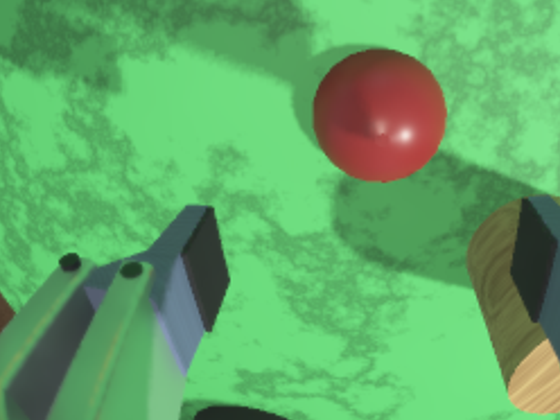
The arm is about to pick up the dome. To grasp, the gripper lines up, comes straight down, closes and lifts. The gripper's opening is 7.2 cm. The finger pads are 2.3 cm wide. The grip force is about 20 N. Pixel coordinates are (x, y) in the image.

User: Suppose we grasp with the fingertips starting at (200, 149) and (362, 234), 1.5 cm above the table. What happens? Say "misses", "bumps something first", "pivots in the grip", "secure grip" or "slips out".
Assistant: misses
